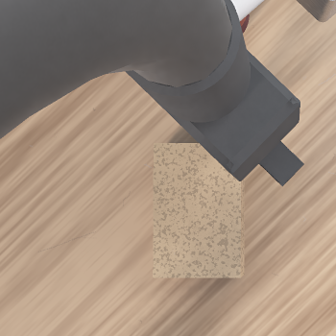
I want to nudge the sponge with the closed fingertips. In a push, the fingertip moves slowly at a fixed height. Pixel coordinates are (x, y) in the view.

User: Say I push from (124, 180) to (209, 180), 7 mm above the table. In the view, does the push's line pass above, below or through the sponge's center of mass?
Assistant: Above it

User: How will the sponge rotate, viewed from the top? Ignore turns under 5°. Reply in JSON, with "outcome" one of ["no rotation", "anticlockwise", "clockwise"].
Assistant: {"outcome": "clockwise"}
